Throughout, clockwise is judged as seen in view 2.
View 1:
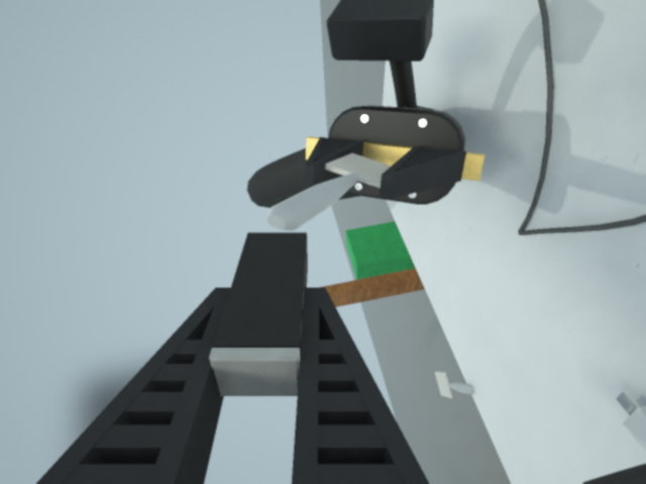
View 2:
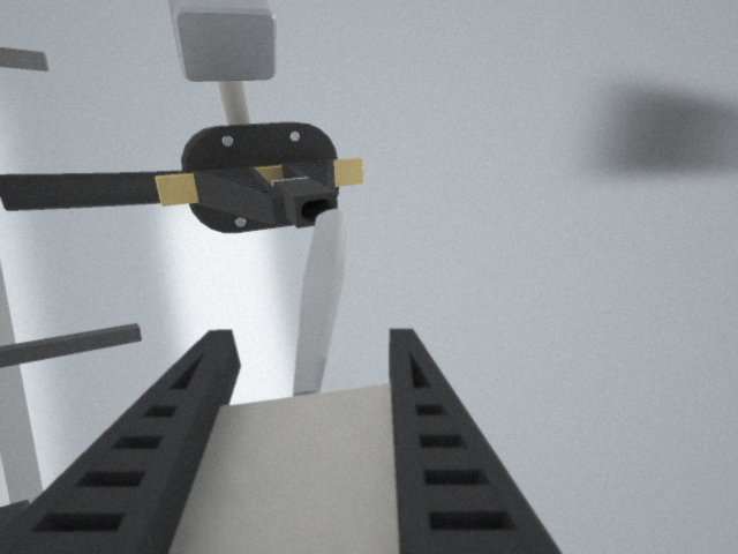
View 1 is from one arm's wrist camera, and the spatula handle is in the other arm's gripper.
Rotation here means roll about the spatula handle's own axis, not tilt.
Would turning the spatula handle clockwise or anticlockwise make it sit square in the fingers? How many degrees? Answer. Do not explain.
11 degrees clockwise
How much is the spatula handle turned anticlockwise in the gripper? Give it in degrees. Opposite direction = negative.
11
